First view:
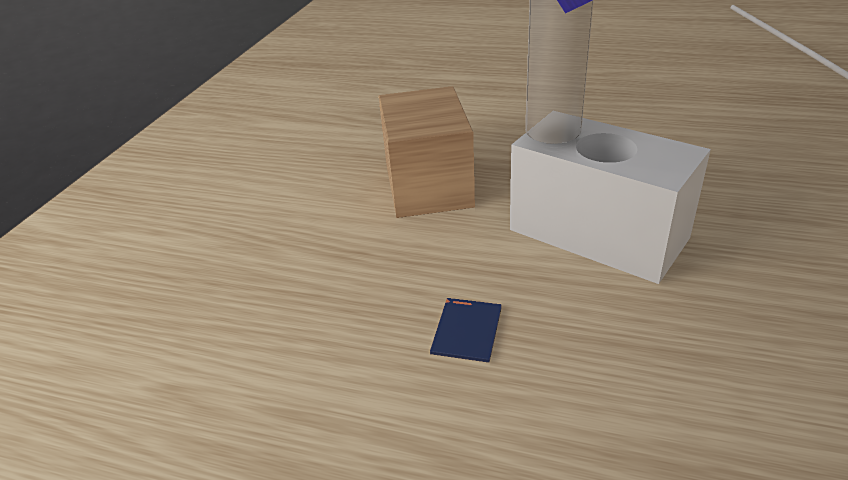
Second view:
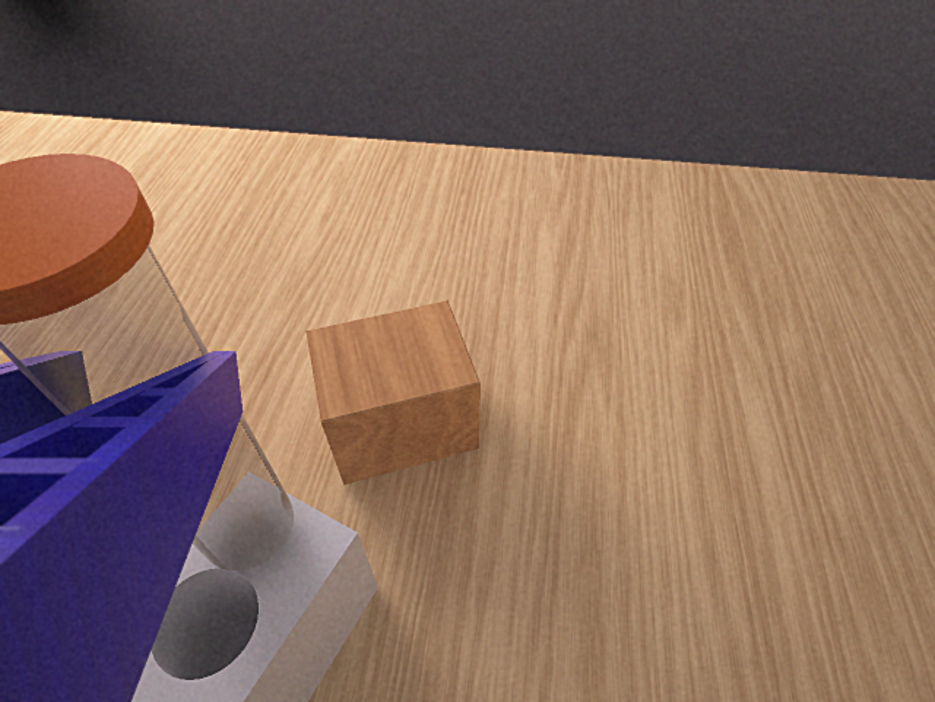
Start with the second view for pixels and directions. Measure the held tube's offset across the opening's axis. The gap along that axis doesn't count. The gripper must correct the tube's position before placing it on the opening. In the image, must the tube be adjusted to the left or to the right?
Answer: To the left
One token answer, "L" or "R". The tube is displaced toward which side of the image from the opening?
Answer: R
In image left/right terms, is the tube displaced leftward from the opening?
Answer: No
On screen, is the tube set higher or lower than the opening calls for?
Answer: higher
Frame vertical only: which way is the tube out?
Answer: Toward the top
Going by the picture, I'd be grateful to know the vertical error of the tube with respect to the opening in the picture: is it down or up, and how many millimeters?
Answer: Up, 23.3 mm
